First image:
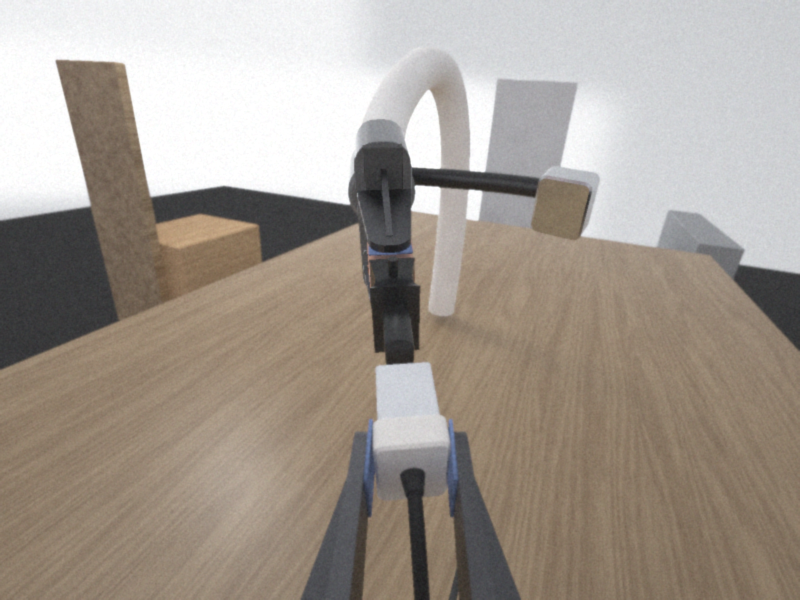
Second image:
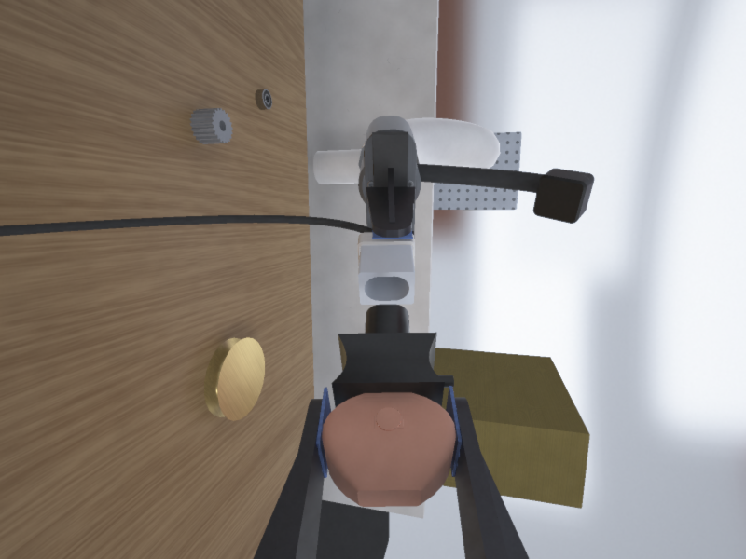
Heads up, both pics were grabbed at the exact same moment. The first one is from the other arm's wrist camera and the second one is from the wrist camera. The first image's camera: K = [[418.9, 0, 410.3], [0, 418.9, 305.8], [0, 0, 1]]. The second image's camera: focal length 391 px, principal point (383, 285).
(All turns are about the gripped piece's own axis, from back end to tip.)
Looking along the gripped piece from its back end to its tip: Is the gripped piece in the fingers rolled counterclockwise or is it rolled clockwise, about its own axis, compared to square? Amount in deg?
0°
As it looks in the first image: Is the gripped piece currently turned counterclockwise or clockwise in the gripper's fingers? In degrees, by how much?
0°
